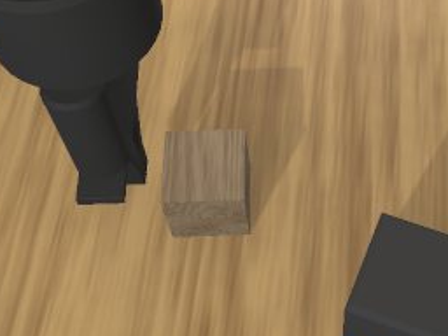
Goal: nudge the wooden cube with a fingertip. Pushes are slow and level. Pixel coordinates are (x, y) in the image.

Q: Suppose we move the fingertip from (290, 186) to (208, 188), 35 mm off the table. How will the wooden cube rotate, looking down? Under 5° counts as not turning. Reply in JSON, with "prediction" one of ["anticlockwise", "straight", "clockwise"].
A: {"prediction": "clockwise"}
